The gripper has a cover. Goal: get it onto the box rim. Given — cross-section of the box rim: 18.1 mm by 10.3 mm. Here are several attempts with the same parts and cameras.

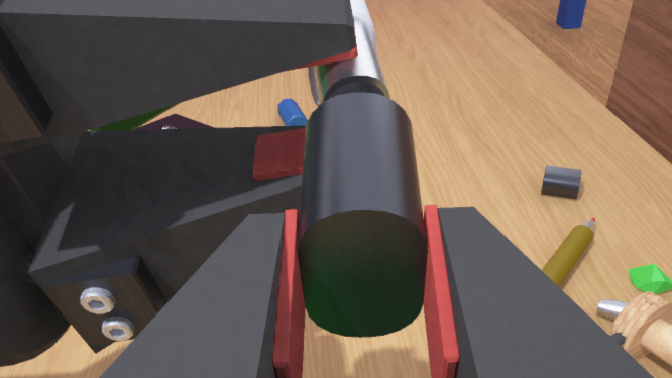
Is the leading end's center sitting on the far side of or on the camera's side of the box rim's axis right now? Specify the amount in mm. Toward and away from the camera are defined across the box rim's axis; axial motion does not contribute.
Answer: 3.1 mm to the camera's side
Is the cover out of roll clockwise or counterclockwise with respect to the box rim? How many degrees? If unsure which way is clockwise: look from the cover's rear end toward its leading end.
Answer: 2.4 deg clockwise
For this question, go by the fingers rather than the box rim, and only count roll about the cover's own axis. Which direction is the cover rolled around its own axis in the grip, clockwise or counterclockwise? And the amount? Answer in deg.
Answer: 0.0 deg
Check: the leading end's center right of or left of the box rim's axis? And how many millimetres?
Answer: 1.0 mm left
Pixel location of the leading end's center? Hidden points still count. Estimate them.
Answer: (359, 162)
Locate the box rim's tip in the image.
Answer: (358, 128)
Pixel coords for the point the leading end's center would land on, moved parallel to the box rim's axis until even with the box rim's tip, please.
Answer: (348, 113)

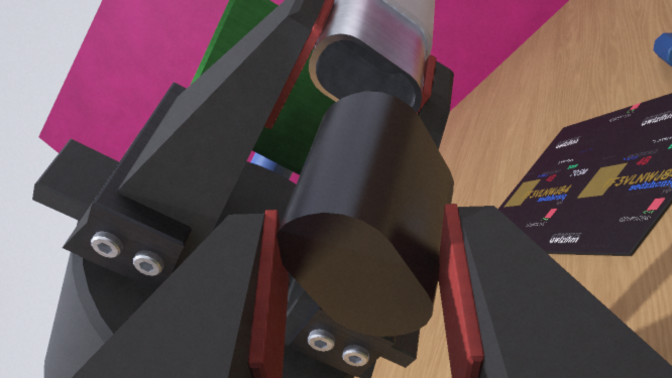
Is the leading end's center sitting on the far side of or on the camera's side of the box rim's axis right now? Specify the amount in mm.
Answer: 2.7 mm to the far side
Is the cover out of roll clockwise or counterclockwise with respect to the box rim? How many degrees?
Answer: 26.9 deg clockwise
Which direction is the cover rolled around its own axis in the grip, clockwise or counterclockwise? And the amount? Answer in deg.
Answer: 29.4 deg counterclockwise
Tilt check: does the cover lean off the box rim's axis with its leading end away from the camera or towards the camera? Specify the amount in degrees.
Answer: 8.0 deg towards
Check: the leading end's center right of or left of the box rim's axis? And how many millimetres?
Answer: 5.2 mm right
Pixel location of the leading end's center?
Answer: (388, 159)
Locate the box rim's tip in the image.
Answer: (365, 84)
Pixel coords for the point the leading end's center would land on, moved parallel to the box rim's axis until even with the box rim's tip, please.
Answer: (396, 106)

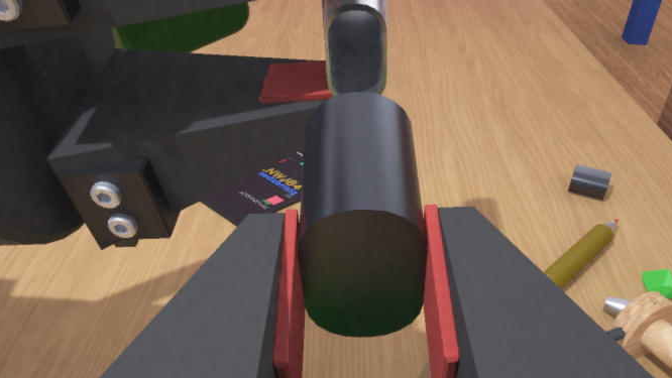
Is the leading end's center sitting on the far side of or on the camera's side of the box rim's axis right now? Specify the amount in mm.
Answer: 0.0 mm
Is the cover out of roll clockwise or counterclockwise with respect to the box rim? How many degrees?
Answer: 0.0 deg
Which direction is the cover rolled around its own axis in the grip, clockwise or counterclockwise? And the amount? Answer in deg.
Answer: 0.0 deg
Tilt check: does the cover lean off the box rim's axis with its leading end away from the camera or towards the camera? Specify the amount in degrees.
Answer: 0.0 deg
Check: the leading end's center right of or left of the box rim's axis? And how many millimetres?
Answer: 0.0 mm
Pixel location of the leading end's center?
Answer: (359, 162)
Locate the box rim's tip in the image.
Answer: (356, 57)
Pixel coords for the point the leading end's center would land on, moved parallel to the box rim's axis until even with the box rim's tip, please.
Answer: (356, 57)

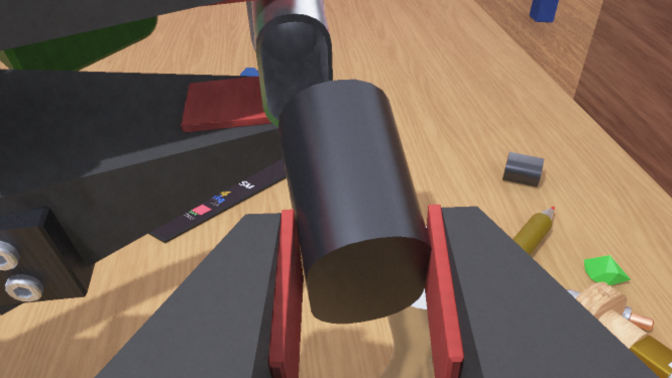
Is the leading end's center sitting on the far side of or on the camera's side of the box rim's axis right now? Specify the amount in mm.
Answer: 3.1 mm to the far side
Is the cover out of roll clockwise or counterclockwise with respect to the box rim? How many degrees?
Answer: 1.8 deg counterclockwise
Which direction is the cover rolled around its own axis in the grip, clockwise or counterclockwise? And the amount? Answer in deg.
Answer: 2.2 deg clockwise
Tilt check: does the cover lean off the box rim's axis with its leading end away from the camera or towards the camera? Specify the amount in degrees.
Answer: 13.9 deg towards
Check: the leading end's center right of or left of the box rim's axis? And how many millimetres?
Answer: 3.7 mm right
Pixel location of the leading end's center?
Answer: (335, 139)
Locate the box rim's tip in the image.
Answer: (296, 77)
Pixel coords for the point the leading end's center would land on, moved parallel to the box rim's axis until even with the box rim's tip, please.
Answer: (325, 91)

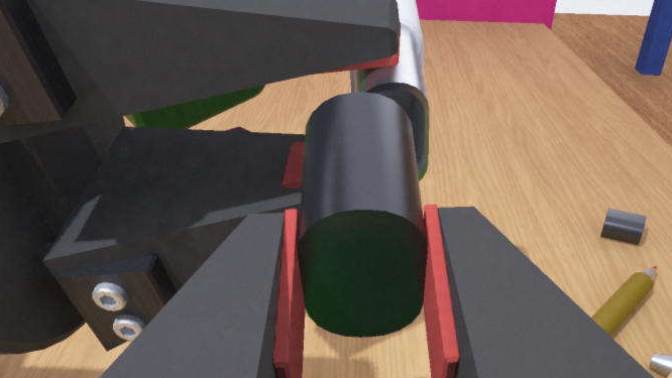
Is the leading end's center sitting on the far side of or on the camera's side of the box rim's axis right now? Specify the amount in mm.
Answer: 0.5 mm to the camera's side
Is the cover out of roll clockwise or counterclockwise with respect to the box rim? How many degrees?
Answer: 2.1 deg clockwise
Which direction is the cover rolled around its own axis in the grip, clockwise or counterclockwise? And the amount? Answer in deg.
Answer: 0.0 deg
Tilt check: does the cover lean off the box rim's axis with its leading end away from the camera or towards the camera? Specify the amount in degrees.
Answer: 3.2 deg towards
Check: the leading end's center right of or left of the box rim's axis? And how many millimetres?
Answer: 4.9 mm left
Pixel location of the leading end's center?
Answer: (359, 162)
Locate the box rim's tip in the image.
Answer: (393, 140)
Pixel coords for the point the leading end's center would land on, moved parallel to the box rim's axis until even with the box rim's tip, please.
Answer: (358, 140)
